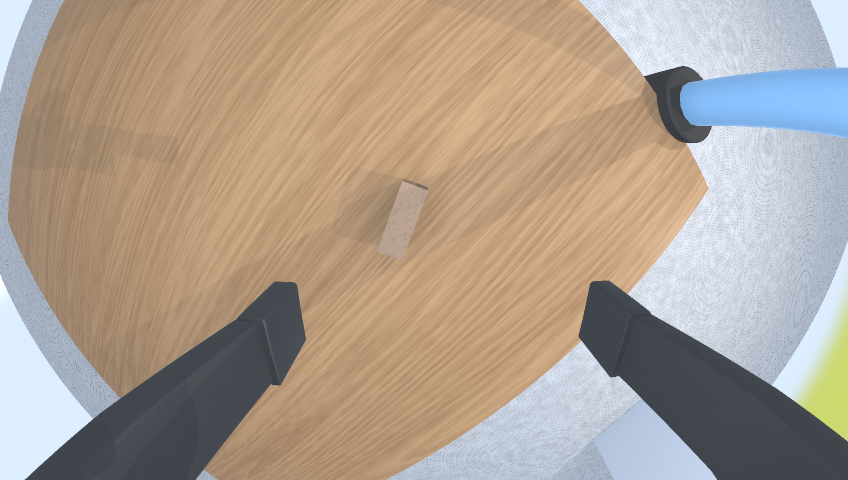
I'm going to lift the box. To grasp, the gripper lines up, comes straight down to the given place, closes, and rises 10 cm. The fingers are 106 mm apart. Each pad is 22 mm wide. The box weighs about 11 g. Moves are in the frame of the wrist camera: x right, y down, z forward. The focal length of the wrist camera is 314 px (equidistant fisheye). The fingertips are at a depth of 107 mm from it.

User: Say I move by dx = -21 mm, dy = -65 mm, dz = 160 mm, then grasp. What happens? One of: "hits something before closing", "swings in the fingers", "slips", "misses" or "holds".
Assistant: holds

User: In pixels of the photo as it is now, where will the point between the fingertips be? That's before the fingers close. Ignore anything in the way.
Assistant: (409, 195)

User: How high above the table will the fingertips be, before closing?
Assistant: 16 mm

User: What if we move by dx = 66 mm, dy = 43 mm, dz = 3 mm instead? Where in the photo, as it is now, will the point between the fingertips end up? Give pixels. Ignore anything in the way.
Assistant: (595, 401)

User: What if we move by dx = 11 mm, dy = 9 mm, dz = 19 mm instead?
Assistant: (470, 327)

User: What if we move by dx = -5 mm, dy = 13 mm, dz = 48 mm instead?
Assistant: (431, 318)

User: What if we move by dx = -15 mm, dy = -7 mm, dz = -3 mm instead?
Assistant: (403, 300)

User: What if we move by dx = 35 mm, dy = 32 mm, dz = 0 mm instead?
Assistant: (535, 390)

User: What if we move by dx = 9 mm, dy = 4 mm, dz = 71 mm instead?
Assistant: (454, 294)

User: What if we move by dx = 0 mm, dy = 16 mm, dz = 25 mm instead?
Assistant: (443, 337)

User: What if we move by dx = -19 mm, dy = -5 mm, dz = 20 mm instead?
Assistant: (398, 293)
